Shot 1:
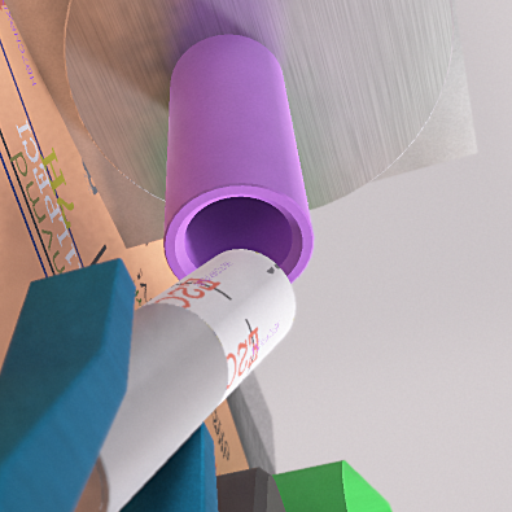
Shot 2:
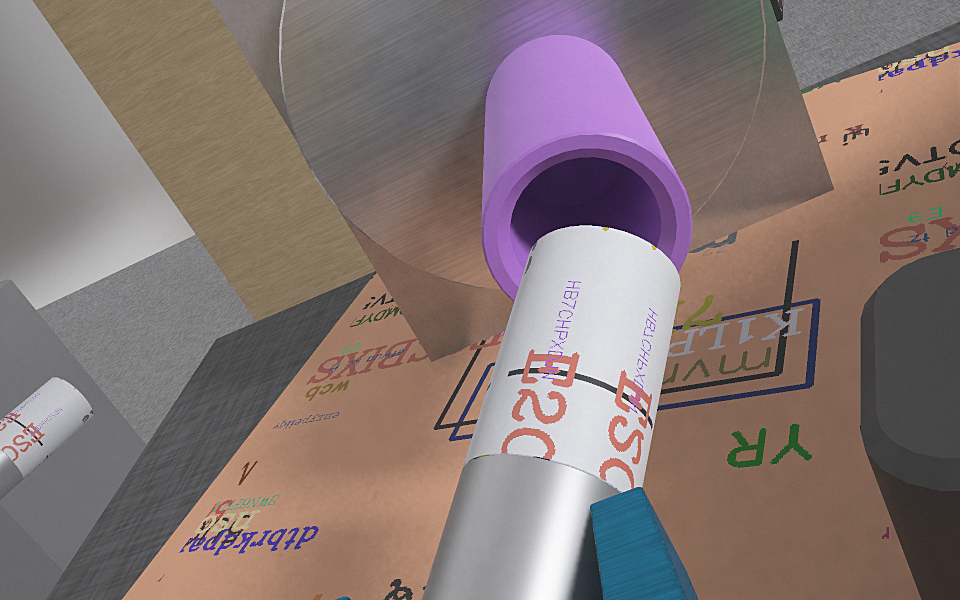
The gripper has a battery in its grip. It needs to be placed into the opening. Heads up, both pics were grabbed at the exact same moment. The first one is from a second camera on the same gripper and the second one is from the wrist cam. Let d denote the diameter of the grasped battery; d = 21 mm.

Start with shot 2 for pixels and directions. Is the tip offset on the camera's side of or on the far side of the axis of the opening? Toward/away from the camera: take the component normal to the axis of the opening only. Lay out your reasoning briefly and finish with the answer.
Shot 2: tip at (603, 273), opening at (586, 234)
Shot 1: tip at (246, 299), opening at (238, 246)
Let g be the gap along the axis, d the offset away from shot 2's camera, and s the offset to the right in shot 2
s ≈ 1.0 mm
In shot 2 it looks 5.7 mm out along the axis: 0.4 g + 0.92 d - 0.01 s = 5.7
In shot 1 it looks 10.5 mm out along the axis: 0.62 g + 0.04 d + 0.79 s = 10.5
Solving: g = 15.7 mm, d = -0.6 mm
So: camera's side

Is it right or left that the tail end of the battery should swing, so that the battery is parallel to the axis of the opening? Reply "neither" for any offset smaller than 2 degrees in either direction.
right

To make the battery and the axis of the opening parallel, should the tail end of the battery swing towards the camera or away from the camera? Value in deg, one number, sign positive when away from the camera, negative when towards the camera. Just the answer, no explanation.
-25
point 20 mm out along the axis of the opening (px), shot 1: (243, 309)
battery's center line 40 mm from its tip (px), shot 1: (150, 379)
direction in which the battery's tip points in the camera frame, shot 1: [0.43, -0.26, 0.86]
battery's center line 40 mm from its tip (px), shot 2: (533, 552)
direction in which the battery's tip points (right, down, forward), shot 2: [0.27, -0.80, 0.53]
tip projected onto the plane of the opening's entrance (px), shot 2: (592, 229)
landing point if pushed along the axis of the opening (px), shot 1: (242, 250)
